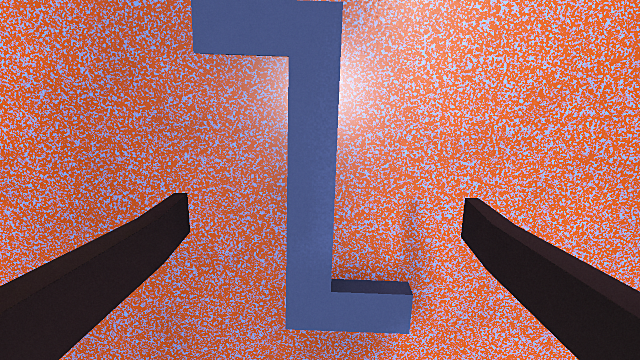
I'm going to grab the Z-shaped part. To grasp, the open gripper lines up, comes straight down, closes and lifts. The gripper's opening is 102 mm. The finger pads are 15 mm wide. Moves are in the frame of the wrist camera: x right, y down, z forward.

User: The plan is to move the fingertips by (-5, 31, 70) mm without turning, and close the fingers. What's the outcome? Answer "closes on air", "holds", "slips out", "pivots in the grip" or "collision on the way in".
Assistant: holds
